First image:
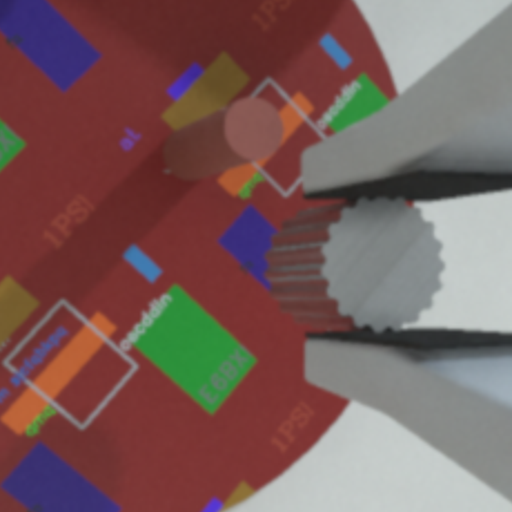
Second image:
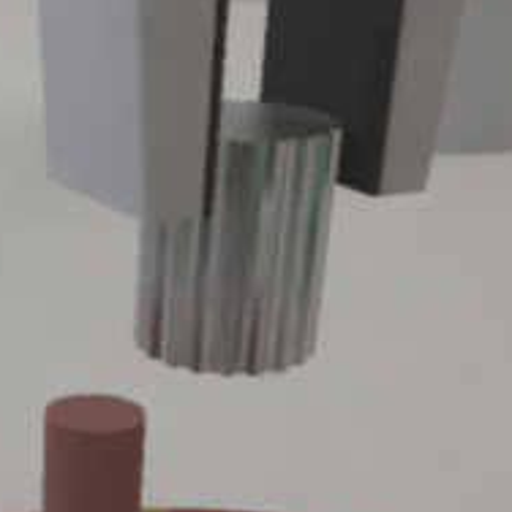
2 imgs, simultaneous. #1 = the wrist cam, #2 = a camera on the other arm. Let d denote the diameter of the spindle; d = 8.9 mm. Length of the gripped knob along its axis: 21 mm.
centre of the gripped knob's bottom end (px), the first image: (320, 267)
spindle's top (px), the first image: (254, 128)
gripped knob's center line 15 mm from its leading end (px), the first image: (363, 264)
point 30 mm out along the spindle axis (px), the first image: (343, 94)
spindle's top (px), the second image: (95, 412)
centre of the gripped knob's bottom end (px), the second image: (224, 343)
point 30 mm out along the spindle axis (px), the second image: (109, 51)
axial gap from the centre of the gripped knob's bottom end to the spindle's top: 0 mm
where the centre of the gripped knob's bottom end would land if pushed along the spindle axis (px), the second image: (223, 346)
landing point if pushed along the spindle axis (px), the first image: (319, 267)
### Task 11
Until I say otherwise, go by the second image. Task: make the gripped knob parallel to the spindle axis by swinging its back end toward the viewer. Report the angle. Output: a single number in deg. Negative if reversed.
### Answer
-1
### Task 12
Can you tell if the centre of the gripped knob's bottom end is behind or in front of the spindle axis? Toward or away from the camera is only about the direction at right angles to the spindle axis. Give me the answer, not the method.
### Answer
behind
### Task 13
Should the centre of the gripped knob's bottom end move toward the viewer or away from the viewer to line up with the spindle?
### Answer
toward
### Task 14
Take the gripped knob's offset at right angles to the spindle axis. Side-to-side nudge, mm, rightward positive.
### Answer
-11 mm
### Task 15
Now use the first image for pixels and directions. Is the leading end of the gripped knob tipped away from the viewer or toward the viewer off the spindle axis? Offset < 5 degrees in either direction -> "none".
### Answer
none
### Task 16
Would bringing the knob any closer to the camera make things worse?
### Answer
No
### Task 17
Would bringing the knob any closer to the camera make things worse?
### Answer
No
